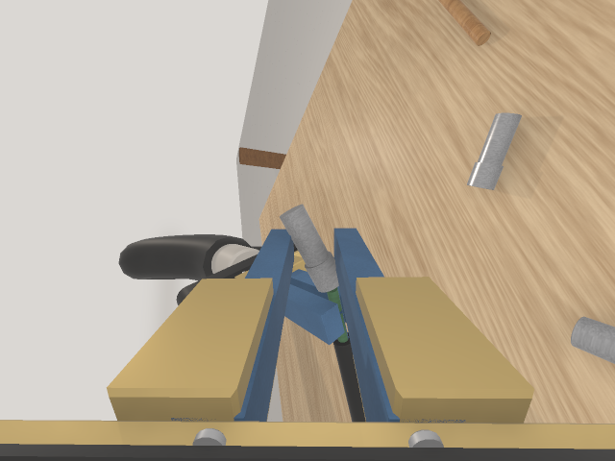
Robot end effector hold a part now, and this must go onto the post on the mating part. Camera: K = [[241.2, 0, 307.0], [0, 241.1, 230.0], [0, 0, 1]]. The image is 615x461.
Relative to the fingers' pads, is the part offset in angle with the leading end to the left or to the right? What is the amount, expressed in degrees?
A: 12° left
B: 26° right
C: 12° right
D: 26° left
B

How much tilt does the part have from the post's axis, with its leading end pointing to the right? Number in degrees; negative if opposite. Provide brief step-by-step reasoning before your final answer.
Leading end at (330, 283)
50 mm back along its center line: (293, 214)
If it were straight, that would be at (313, 207)
The difference has a component of 21.7 px to the left
At about 1.71 px/mm, that's 21.7 / 1.71 = 12.7 mm
Its back end leans asin(12.7 / 50) = 15° that way, so its leading end points to the right
Answer: 15

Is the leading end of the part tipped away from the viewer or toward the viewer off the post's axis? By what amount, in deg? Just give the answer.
Toward, 2°
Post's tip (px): (332, 289)
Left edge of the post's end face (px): (326, 290)
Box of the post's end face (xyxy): [326, 286, 337, 292]
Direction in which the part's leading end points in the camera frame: [0.46, 0.86, 0.23]
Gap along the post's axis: 5.9 mm
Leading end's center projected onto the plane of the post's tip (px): (332, 291)
